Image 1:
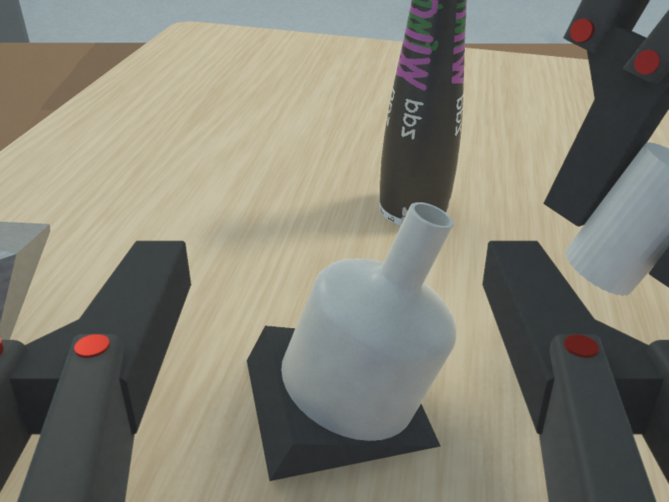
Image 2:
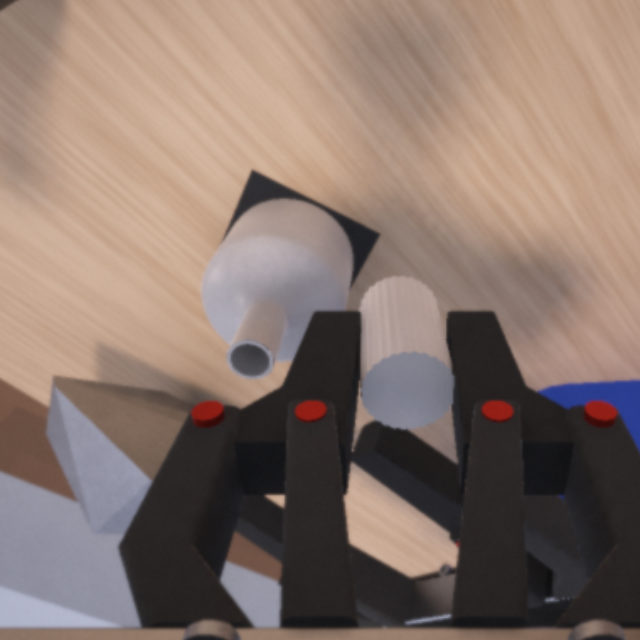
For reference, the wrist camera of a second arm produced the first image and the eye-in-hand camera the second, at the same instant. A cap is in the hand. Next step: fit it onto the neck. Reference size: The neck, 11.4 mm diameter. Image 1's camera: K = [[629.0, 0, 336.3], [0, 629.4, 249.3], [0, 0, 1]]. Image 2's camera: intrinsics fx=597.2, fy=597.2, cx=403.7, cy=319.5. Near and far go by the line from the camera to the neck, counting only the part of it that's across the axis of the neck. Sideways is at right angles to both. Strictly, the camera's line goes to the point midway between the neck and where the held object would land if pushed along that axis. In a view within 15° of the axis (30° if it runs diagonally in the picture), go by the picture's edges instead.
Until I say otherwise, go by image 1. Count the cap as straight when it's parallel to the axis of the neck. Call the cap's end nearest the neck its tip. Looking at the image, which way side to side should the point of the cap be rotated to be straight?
Right

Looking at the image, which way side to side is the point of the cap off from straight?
Left

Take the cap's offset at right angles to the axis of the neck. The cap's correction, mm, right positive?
-39.0 mm

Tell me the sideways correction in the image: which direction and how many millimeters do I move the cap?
Left, 39.0 mm
